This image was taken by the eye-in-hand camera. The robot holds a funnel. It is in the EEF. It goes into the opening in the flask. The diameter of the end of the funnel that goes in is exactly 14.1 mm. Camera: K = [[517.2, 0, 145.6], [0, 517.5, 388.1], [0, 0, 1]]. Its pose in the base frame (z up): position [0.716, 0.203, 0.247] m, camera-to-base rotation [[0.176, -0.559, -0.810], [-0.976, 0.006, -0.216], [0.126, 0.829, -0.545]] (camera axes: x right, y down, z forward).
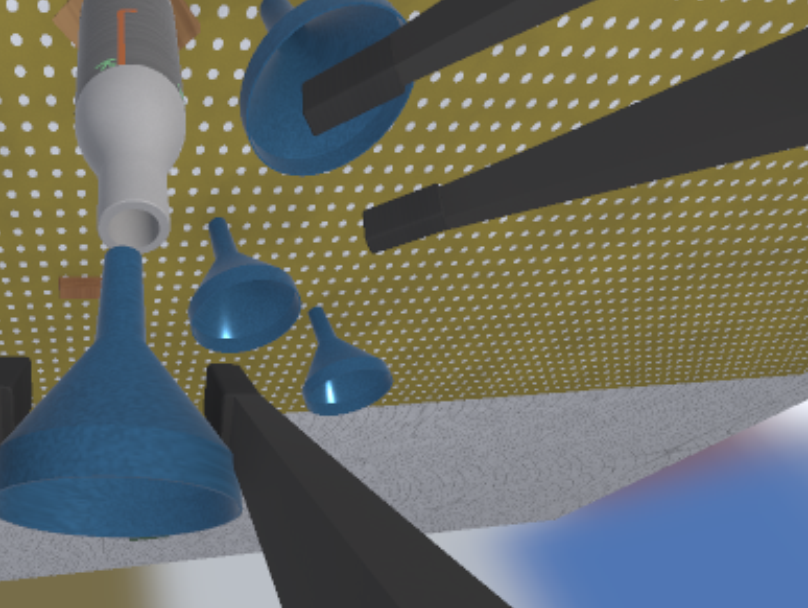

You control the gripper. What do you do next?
Swing the funnel's tail end 2° to the right and 2° toward the viewer, pivoting on its tip. Shift the funnel 3.4 mm to the right. Then guide it straight in.
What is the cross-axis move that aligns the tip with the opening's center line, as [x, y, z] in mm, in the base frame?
[0.3, -3.4, 0.3]
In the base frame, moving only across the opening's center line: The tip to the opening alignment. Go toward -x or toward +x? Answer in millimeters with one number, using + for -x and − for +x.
-0.3
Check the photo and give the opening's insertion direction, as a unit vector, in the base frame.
[0.09, -0.08, -0.99]
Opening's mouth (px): (133, 229)
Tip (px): (123, 258)
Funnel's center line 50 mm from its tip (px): (118, 412)
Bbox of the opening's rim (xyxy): [108, 209, 159, 248]
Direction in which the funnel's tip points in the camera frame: [0.01, -0.89, 0.45]
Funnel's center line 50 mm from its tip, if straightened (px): (126, 409)
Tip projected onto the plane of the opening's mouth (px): (122, 228)
